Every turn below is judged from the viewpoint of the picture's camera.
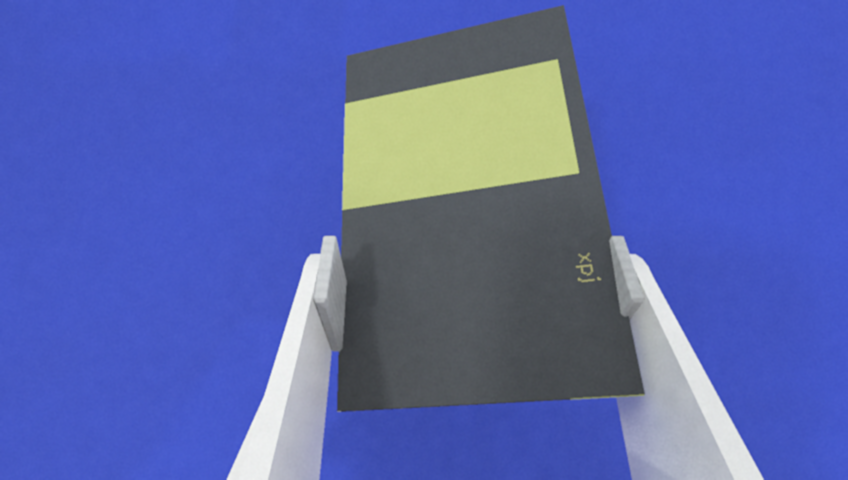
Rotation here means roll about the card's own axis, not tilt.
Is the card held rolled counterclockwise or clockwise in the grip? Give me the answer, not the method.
Counterclockwise

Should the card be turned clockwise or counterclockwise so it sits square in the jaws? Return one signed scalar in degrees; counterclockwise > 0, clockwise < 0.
-14.5

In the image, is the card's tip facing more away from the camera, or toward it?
Away
